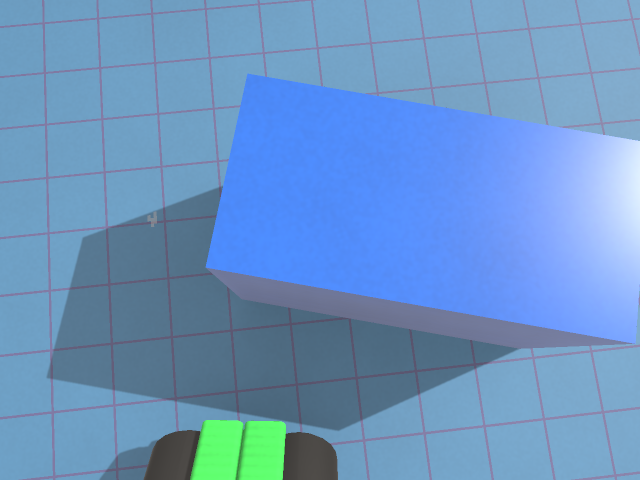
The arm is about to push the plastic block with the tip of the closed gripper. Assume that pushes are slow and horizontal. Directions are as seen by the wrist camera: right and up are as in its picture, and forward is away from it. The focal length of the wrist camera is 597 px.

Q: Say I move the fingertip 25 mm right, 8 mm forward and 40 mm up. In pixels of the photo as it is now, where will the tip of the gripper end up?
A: [387, 223]

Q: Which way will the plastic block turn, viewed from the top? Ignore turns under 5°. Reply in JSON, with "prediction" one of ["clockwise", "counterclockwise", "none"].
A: {"prediction": "clockwise"}
